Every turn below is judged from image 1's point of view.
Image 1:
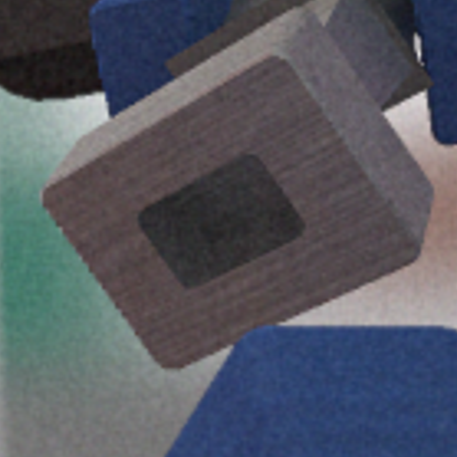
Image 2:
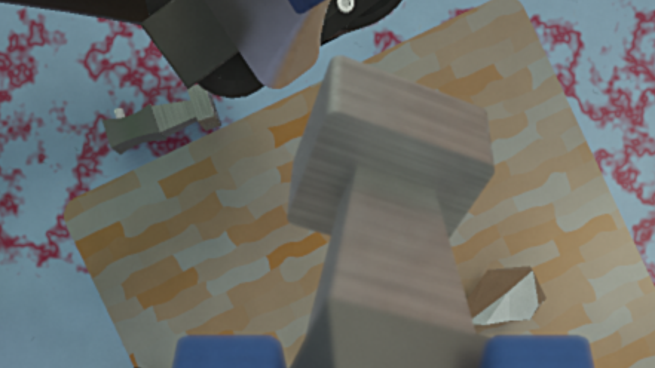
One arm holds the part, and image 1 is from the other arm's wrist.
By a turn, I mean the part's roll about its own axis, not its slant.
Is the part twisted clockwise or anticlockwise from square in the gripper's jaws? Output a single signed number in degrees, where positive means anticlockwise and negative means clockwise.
22
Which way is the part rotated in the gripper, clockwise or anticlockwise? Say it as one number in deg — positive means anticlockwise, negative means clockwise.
22
